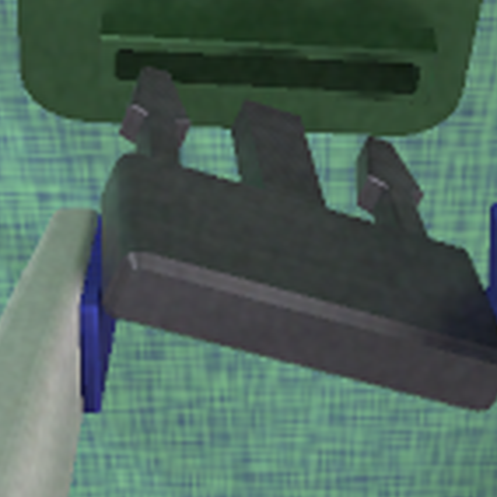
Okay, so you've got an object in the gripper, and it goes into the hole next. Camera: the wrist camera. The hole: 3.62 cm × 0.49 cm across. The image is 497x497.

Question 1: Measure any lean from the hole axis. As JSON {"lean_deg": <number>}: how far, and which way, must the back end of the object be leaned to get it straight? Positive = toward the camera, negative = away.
{"lean_deg": -14}
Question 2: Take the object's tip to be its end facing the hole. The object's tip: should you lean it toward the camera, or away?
toward
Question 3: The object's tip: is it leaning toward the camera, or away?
away
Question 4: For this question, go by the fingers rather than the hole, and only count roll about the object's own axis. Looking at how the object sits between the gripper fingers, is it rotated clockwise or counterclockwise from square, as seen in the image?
Clockwise
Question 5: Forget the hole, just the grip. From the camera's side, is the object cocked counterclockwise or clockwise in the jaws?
clockwise
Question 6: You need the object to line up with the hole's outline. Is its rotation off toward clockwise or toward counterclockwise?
It's off toward clockwise.
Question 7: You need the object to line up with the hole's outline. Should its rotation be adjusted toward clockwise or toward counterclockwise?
It should be adjusted toward counterclockwise.
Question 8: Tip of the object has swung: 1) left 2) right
1
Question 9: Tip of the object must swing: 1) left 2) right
2
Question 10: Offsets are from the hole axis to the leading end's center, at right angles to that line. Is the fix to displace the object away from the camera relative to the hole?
No
